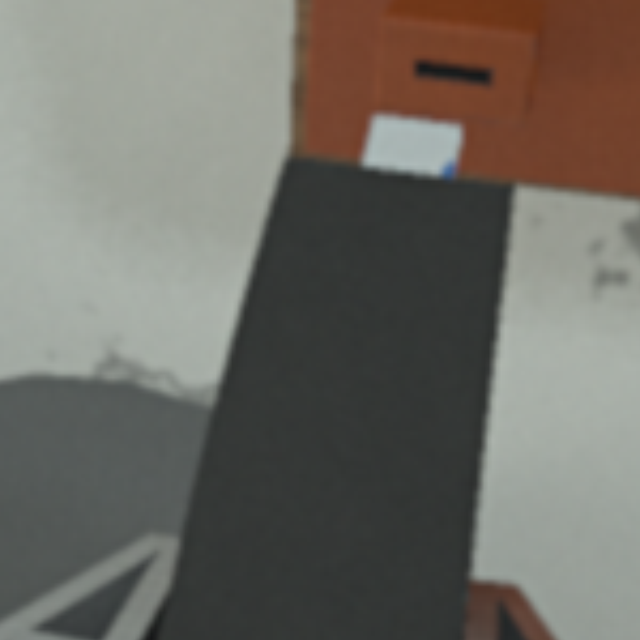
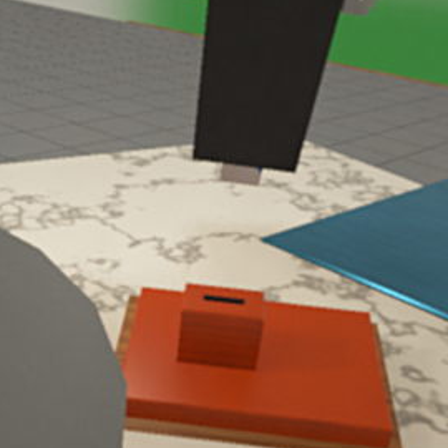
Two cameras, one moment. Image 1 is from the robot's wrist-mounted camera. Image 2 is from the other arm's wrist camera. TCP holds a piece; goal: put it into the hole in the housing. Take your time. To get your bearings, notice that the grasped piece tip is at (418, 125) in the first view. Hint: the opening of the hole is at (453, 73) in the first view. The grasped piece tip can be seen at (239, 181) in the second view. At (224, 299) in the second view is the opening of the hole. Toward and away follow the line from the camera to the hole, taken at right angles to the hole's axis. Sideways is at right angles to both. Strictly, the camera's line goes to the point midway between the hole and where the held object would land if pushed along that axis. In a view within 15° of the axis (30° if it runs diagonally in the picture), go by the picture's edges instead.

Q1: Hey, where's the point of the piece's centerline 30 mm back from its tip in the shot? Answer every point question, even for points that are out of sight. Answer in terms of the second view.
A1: (266, 35)
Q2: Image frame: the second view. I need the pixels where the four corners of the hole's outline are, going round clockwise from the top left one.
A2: (205, 295), (243, 299), (243, 304), (204, 299)
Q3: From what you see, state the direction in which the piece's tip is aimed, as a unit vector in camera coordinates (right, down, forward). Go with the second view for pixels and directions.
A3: [-0.04, 0.53, 0.85]
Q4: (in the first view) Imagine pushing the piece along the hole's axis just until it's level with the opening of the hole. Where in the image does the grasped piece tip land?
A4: (457, 36)
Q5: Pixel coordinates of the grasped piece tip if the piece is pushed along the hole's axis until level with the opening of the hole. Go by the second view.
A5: (225, 288)
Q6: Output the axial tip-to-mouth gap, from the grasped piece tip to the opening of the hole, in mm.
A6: 21.9 mm
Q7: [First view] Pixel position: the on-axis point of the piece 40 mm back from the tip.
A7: (323, 624)
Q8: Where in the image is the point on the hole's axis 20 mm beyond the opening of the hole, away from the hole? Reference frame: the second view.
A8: (237, 201)
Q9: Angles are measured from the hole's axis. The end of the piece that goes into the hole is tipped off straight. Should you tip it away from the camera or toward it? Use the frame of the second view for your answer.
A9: toward
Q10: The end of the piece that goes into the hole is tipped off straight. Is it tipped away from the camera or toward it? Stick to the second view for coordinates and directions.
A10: away
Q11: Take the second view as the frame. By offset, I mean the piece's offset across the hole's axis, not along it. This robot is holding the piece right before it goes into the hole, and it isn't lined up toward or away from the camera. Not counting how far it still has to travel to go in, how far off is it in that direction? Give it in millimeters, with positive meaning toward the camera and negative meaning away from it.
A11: -3.6 mm
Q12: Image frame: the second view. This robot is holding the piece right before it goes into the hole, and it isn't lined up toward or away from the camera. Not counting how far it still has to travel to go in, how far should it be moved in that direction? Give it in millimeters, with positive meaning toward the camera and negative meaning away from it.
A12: +3.6 mm
